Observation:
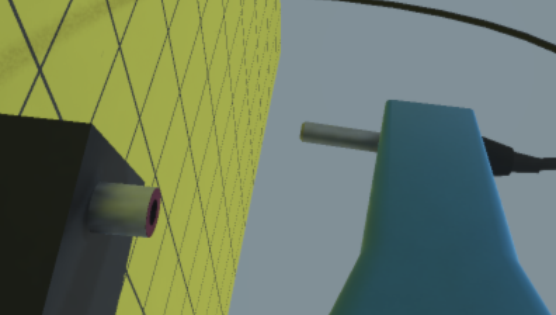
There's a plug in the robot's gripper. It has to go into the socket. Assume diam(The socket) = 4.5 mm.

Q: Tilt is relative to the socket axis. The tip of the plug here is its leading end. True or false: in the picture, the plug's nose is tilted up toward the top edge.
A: True
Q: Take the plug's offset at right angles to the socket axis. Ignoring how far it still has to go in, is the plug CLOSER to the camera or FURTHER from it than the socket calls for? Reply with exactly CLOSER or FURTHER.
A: FURTHER
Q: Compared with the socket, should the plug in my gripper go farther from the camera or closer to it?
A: It should go closer to the camera.
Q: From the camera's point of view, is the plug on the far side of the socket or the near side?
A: The far side
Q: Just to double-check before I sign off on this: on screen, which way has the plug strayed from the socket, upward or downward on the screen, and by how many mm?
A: Upward, 17.0 mm
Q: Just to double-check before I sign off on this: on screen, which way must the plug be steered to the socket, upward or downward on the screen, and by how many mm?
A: Downward, 17.0 mm
